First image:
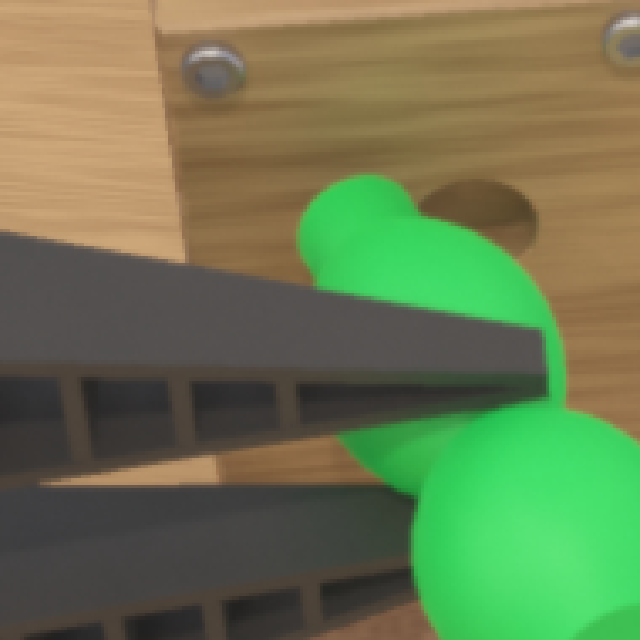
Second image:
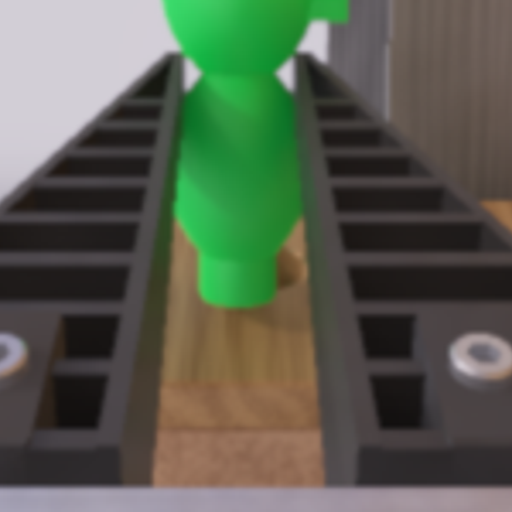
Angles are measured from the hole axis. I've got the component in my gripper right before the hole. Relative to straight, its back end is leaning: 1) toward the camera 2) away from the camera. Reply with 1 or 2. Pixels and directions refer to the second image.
2

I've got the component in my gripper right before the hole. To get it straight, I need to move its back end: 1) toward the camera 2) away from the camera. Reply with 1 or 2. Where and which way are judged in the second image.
1

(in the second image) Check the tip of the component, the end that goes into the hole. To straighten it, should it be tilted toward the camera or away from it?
Away from it

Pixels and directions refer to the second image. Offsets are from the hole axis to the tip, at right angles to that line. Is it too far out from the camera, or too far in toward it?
Too far in toward the camera, 13 mm.

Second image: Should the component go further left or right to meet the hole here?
right

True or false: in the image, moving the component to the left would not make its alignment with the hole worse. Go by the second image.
False
